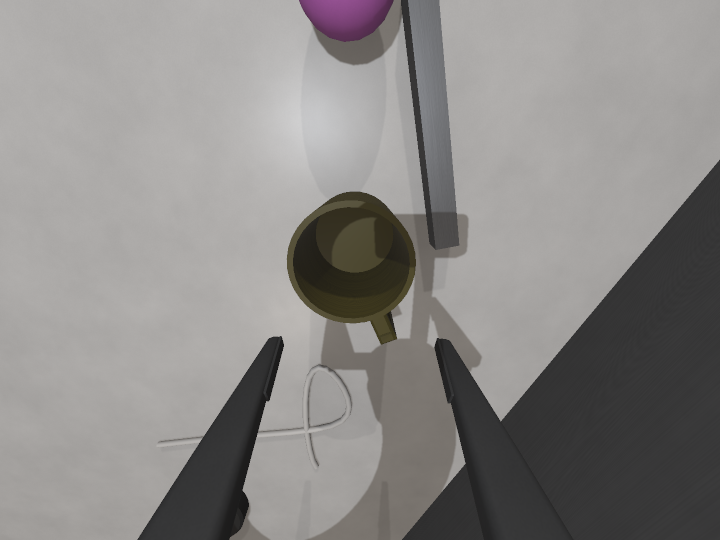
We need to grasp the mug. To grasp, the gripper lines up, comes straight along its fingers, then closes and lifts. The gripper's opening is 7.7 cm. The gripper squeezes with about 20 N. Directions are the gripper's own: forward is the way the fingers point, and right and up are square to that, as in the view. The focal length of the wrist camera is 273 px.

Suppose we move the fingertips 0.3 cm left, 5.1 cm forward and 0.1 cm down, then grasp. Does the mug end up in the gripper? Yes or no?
Yes

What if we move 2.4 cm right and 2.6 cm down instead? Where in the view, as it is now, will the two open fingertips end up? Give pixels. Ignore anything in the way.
(332, 369) and (468, 371)

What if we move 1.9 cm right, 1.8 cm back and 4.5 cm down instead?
(322, 417) and (460, 419)

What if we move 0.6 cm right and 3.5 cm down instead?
(302, 377) and (433, 379)

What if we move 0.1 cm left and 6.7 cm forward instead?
(303, 260) and (413, 261)

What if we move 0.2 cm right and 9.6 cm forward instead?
(313, 238) and (412, 239)

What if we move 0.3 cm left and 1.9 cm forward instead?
(286, 311) and (423, 313)

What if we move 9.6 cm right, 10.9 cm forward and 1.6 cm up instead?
(434, 213) and (533, 215)

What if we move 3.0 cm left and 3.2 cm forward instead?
(245, 295) and (374, 296)
